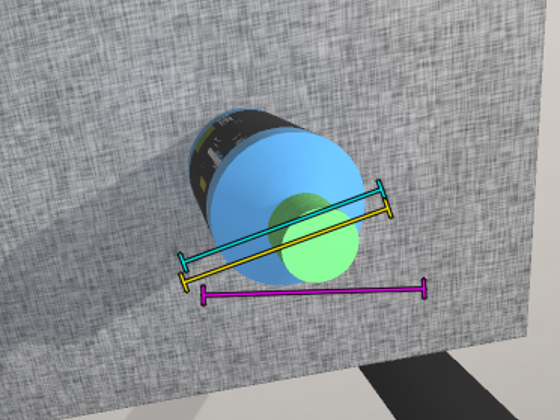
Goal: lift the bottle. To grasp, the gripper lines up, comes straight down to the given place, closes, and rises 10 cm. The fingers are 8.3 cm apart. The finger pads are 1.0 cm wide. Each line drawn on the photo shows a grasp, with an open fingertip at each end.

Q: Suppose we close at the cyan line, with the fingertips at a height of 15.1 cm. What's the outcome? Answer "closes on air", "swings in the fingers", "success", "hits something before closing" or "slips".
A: success
